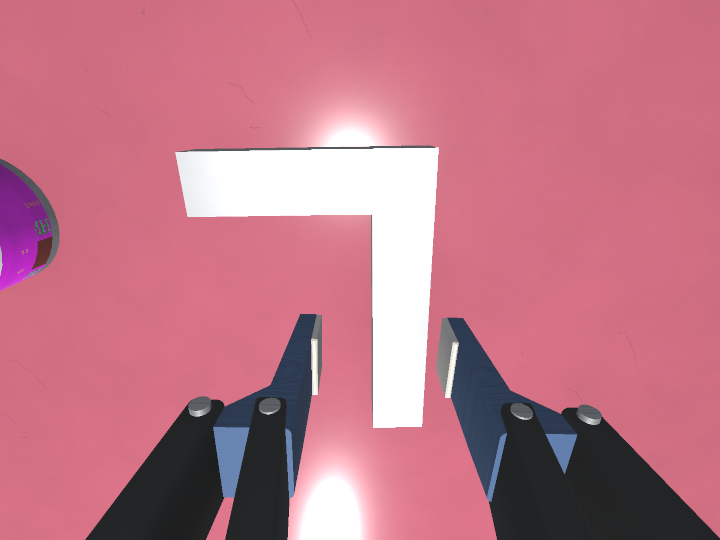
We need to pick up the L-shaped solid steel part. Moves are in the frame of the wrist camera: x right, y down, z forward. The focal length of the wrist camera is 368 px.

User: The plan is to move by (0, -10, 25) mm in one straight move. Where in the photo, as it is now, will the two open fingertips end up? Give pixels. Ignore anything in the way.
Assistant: (328, 305) and (425, 308)

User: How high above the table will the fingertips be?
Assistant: 46 mm

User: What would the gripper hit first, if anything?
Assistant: Nothing
